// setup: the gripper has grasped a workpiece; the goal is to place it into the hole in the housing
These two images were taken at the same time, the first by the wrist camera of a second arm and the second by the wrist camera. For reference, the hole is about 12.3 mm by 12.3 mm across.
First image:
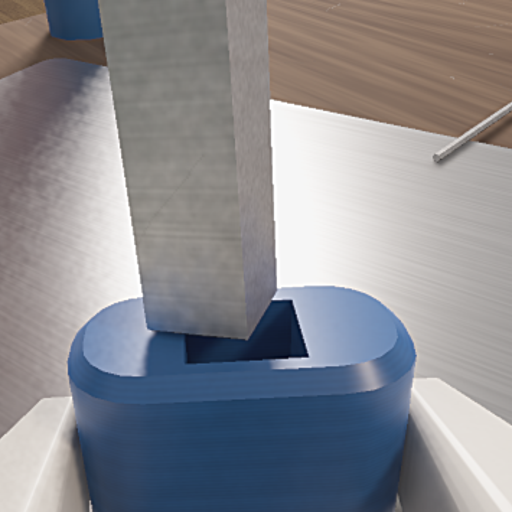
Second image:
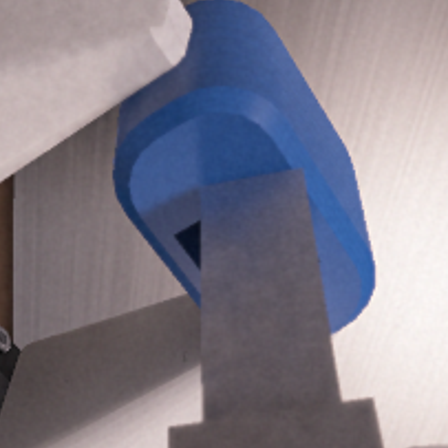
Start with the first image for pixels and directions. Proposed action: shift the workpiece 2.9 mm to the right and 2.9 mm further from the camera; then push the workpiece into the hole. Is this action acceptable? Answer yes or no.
No. That move goes the wrong way. Tilt the workpiece's rear end 3° to the right, pivoting on its tip. Twist it 22° anticlockwise, as seen from its rear end. Shift the workpiece 2.9 mm to the right and 2.9 mm nearer to the camera. Then push it straight in.

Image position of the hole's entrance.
(241,329)

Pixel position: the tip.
(214,311)

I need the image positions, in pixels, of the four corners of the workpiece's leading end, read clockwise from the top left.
(185,286), (277,292), (248,342), (147,331)

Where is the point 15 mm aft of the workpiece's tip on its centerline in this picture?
(201,178)

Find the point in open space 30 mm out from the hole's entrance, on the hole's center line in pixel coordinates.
(235,21)

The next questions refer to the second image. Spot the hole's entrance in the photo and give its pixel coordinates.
(247,248)

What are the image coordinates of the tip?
(258,221)

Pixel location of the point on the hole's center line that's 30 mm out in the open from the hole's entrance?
(259,421)

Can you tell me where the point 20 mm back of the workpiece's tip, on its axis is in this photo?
(267,320)

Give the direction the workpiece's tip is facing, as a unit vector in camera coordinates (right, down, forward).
[0.05, -0.65, 0.76]

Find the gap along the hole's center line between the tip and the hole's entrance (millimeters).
0.7

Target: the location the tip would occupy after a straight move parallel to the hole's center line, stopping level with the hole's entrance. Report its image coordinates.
(258,218)

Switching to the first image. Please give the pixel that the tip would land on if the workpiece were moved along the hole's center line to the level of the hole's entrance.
(214,317)

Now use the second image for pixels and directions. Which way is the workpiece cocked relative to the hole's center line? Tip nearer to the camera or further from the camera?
further
